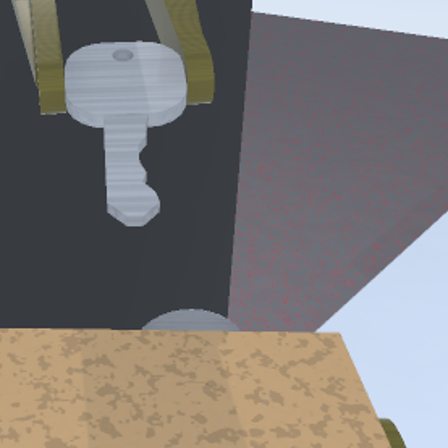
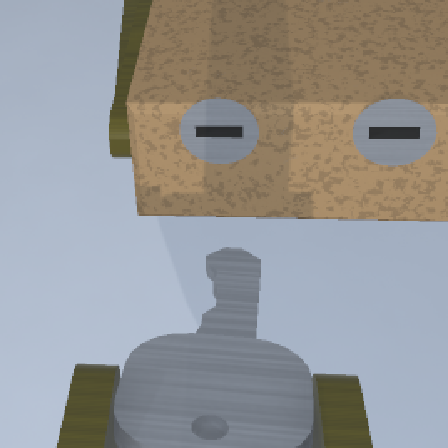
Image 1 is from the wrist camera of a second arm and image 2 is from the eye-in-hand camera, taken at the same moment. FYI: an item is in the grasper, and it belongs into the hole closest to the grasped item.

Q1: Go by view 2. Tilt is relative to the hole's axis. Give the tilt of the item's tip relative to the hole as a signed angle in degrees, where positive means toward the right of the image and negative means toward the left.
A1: +2°
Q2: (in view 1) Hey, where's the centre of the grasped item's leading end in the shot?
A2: (135, 221)
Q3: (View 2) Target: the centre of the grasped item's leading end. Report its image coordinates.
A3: (233, 254)
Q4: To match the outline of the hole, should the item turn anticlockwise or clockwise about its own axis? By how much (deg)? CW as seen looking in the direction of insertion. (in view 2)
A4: Anticlockwise, 2°
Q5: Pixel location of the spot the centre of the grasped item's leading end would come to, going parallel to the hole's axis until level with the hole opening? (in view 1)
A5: (156, 360)
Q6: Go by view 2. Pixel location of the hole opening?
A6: (219, 131)
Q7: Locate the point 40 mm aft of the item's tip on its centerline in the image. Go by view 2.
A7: (210, 431)
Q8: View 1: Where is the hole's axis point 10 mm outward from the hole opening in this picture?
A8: (178, 306)
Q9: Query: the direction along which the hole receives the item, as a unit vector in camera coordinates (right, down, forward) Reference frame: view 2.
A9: [0.12, -0.49, 0.86]
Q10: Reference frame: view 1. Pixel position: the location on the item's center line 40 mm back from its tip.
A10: (123, 66)
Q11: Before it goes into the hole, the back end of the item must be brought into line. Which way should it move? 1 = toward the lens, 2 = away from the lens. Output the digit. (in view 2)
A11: 2
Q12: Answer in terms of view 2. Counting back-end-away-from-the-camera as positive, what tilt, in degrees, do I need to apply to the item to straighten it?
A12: 14 degrees
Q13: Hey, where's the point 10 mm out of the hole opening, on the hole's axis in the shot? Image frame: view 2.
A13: (215, 165)
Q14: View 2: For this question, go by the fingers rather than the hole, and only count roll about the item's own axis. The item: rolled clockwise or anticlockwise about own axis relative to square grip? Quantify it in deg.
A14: 0°
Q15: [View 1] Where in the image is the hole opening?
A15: (189, 358)
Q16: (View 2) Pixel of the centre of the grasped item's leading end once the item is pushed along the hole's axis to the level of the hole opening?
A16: (240, 134)
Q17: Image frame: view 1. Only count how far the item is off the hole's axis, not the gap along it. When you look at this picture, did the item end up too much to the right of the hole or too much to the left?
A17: left
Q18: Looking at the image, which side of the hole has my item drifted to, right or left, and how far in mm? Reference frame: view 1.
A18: Left, 3.9 mm
